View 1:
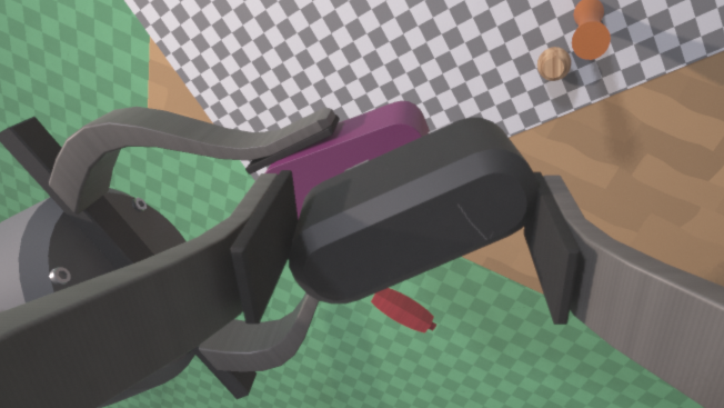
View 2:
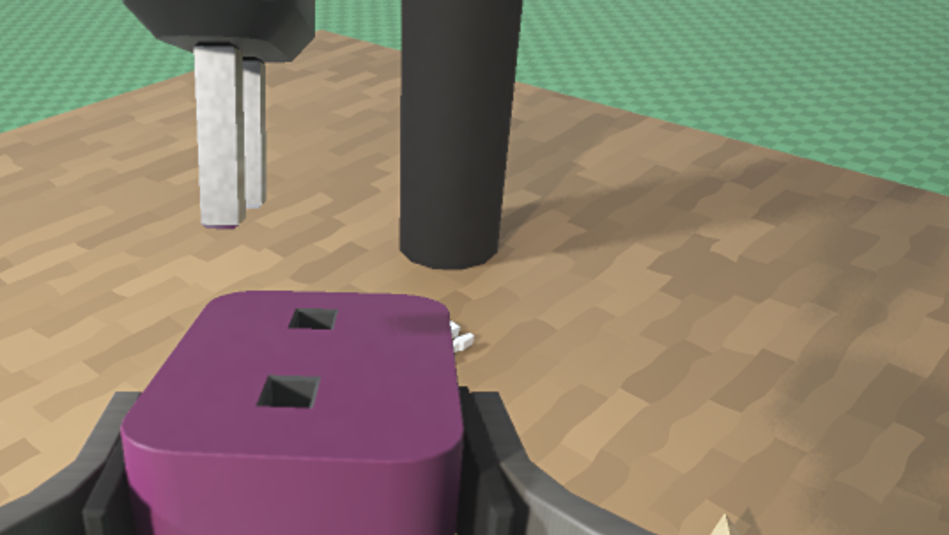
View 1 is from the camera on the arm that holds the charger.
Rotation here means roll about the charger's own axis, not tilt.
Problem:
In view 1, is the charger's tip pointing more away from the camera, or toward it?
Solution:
away

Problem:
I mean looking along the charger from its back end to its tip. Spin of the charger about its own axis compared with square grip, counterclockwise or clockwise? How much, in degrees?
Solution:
counterclockwise, 24.0 deg
